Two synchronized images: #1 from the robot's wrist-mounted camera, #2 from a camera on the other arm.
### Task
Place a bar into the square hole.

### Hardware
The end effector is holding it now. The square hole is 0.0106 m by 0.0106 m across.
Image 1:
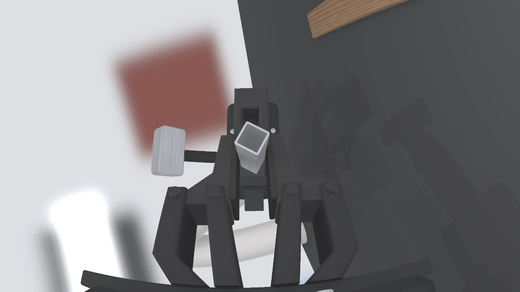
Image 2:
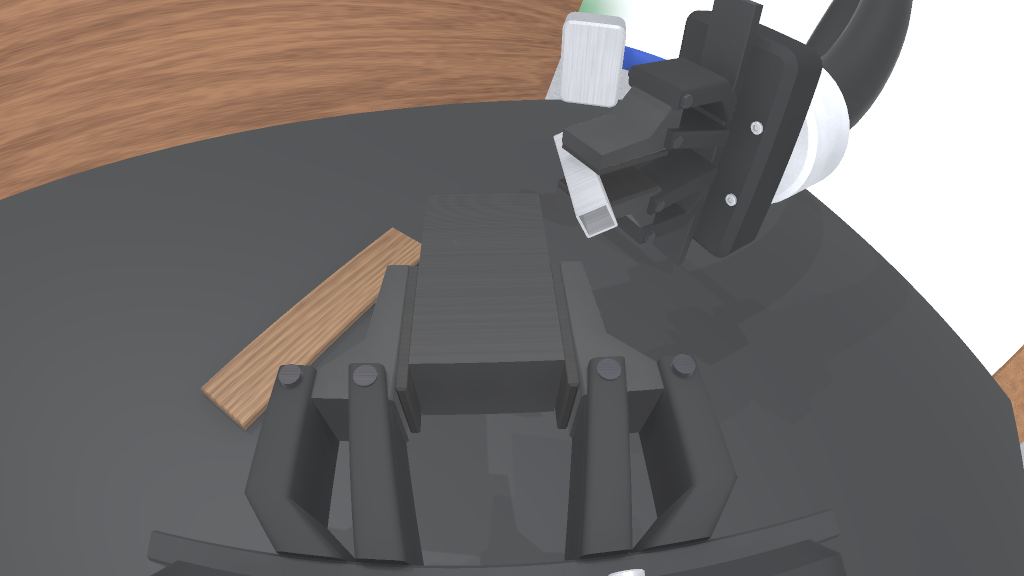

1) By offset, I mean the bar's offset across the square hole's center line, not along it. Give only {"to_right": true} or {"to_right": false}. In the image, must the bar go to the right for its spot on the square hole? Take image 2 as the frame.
{"to_right": false}
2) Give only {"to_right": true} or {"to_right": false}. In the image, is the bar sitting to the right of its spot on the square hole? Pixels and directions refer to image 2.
{"to_right": true}
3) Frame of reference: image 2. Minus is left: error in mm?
27.6 mm
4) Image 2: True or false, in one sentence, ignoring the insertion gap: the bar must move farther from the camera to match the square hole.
False, it must not move farther from the camera.
